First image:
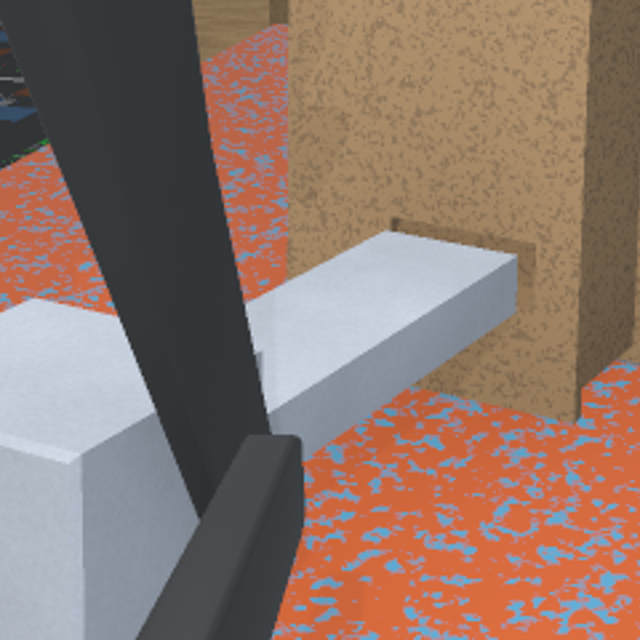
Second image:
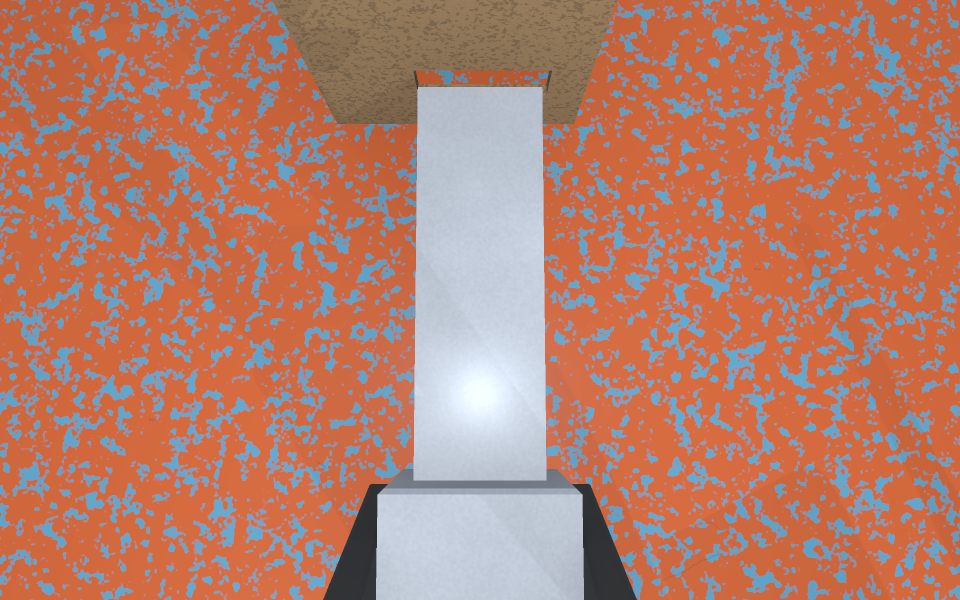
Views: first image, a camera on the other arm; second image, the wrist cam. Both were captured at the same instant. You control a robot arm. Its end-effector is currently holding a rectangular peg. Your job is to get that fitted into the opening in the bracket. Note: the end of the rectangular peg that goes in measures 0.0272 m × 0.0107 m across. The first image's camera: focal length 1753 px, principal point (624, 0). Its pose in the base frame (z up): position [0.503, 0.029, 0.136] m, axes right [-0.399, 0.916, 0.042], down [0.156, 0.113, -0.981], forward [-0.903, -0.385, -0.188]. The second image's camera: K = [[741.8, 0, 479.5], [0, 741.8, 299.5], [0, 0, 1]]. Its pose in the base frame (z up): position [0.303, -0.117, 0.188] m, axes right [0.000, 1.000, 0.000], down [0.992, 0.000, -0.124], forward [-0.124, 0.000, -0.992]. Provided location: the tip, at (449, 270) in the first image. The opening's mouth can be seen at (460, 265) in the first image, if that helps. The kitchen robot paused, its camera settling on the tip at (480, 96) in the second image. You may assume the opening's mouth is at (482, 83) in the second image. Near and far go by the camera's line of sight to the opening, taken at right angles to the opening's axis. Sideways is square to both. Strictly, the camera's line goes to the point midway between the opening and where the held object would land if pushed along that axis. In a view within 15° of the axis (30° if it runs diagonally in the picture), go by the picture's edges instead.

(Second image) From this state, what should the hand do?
It's lined up and straight, so push it straight in.
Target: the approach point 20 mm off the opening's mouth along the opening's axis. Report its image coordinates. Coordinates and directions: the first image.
(404, 299)
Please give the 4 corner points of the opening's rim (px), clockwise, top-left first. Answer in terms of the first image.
(390, 216), (536, 243), (533, 316), (389, 286)
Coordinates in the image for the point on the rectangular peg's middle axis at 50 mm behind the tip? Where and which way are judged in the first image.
(292, 366)
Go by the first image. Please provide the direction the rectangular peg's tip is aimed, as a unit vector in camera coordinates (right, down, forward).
[0.40, -0.16, 0.90]
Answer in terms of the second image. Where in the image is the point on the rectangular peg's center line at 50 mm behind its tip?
(480, 317)
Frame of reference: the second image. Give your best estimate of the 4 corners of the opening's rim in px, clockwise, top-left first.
(413, 70), (552, 70), (546, 95), (418, 95)
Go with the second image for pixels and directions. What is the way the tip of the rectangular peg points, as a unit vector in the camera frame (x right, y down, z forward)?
[0.00, -0.99, 0.12]
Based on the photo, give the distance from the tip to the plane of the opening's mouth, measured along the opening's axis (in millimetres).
3.1 mm
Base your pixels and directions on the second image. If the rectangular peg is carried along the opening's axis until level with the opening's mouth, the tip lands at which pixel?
(480, 83)
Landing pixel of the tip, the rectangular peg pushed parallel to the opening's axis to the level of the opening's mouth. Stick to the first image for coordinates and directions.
(458, 265)
